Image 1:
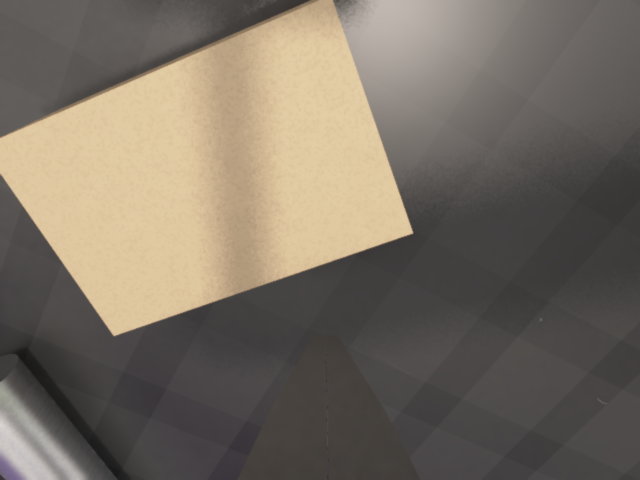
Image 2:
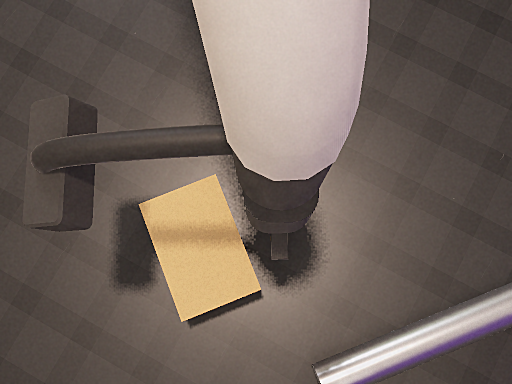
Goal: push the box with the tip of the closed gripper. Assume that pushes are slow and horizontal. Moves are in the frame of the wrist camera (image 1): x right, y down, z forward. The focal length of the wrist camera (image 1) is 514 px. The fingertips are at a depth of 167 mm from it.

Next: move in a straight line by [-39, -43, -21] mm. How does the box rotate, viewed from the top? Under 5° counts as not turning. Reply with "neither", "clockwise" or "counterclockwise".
clockwise
